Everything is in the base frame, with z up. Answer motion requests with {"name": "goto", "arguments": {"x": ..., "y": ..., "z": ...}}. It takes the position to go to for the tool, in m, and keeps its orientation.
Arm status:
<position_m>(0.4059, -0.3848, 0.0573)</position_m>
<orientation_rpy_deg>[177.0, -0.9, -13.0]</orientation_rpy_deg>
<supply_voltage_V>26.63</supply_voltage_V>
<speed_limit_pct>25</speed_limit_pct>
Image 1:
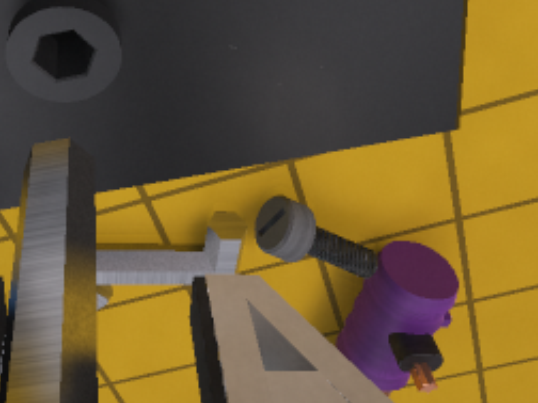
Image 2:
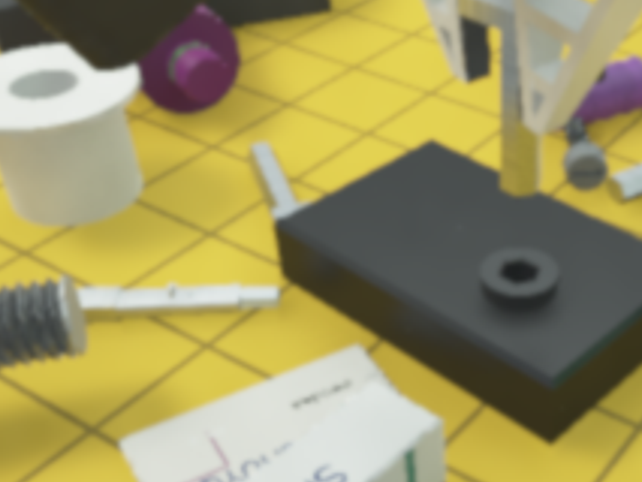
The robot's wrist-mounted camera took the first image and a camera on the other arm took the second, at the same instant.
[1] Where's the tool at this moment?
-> (0.4059, -0.3848, 0.0573)
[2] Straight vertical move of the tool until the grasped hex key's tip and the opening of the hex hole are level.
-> {"name": "goto", "arguments": {"x": 0.4059, "y": -0.3848, "z": 0.0375}}
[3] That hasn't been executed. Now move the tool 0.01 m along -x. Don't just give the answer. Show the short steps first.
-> Now at (0.4059, -0.3848, 0.0573)
Move by (-0.0100, 0.0000, 0.0000)
x: 0.4059 - 0.0100 = 0.3959
y: -0.3848 + 0.0000 = -0.3848
z: 0.0573 + 0.0000 = 0.0573
Answer: {"name": "goto", "arguments": {"x": 0.3959, "y": -0.3848, "z": 0.0573}}
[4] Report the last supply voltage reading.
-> 26.63 V
